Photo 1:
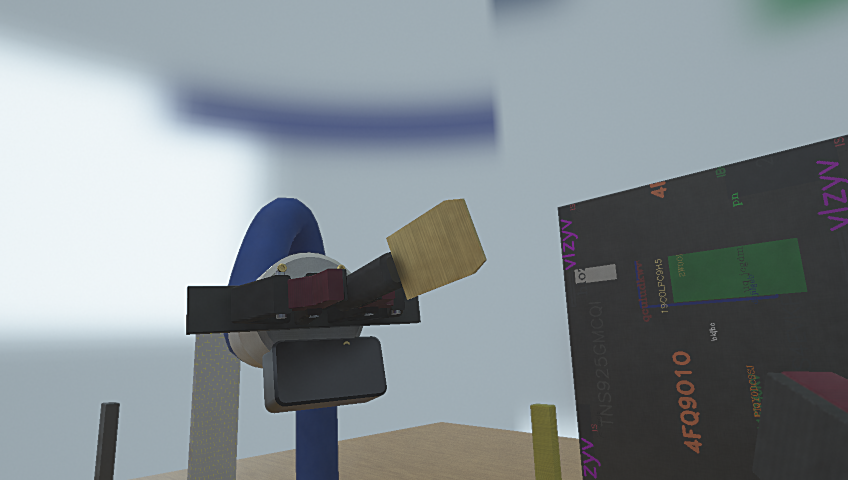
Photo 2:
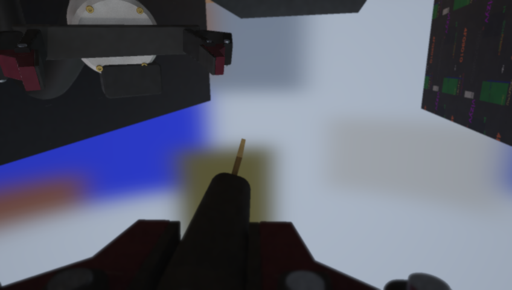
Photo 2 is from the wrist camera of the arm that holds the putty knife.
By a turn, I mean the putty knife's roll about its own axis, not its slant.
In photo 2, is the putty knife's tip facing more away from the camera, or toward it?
Away
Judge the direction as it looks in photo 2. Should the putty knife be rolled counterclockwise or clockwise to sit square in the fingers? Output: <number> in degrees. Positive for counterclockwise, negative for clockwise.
15
